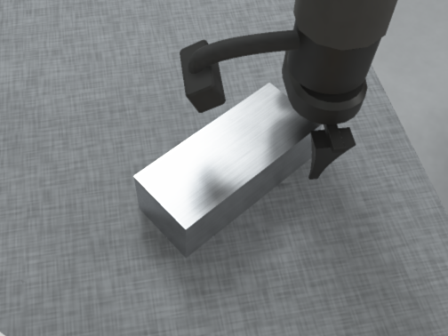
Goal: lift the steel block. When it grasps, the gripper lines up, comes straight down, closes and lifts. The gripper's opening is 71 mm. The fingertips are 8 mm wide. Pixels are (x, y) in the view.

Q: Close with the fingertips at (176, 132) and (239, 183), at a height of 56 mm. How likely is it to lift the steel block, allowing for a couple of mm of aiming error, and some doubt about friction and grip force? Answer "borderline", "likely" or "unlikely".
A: unlikely
